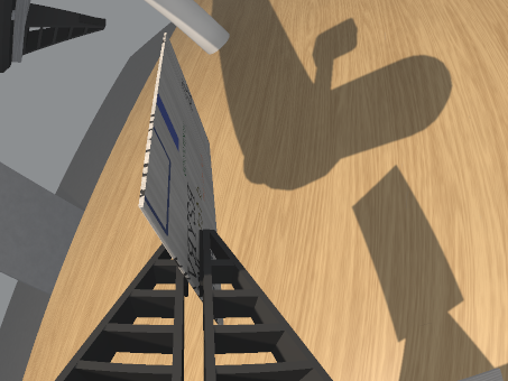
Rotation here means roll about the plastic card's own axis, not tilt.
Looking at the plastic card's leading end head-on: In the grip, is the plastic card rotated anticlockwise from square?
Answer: no
